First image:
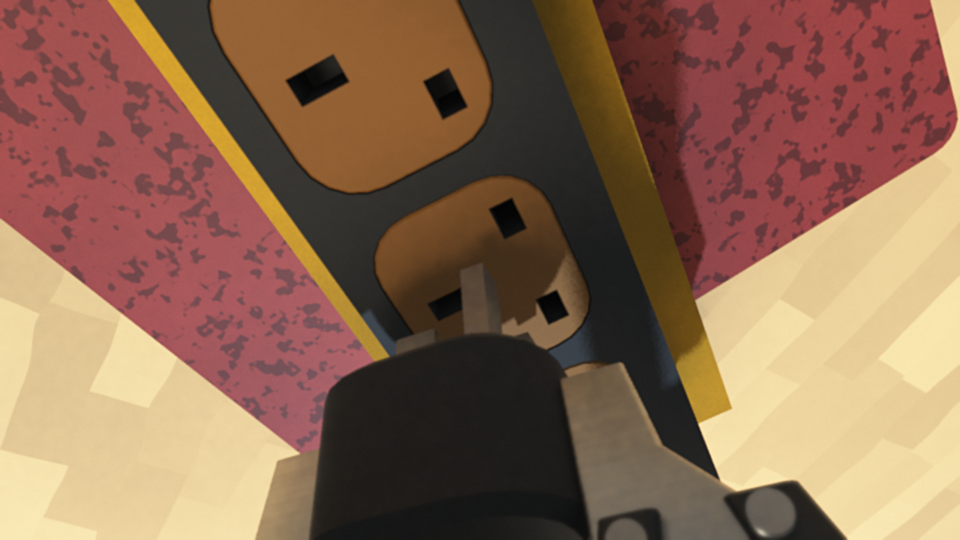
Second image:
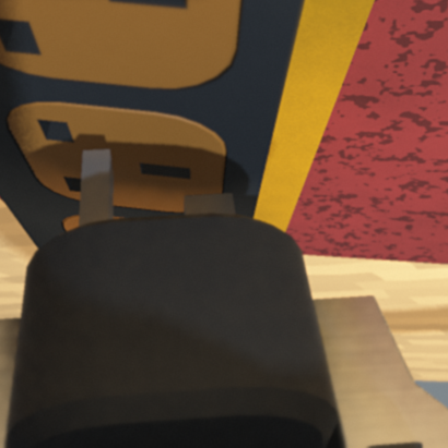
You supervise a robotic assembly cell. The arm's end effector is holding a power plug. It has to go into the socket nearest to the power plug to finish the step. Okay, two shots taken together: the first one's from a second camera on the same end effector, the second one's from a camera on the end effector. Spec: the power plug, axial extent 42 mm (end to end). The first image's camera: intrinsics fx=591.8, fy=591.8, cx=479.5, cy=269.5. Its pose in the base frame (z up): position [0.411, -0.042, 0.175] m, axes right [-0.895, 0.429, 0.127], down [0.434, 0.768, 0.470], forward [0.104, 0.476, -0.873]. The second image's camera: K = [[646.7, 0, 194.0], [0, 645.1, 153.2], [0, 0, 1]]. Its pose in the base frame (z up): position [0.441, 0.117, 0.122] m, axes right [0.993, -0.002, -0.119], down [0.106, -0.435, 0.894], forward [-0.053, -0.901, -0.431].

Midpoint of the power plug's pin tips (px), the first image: (455, 326)
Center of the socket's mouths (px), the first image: (487, 286)
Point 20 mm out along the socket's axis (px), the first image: (503, 346)
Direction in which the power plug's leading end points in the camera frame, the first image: [-0.07, -0.74, 0.67]
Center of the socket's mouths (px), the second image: (122, 166)
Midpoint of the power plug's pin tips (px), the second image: (162, 202)
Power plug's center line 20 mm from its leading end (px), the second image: (168, 309)
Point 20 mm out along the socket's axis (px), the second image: (101, 279)
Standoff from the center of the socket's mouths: 6 mm
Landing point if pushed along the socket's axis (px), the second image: (167, 168)
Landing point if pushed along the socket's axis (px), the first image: (452, 308)

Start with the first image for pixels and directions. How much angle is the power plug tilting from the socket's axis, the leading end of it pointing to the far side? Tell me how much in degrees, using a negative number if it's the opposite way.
-19

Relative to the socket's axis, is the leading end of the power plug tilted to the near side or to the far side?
Near side

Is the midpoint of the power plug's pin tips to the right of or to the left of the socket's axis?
Left

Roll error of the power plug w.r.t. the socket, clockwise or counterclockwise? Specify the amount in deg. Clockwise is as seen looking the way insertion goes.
0°

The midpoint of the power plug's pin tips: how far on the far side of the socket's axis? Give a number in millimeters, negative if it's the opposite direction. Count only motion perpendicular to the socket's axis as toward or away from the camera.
+3

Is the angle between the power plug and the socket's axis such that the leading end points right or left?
Right

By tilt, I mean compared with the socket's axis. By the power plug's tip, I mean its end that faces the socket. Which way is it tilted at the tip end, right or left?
right

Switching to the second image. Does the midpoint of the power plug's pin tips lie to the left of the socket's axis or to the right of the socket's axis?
Right
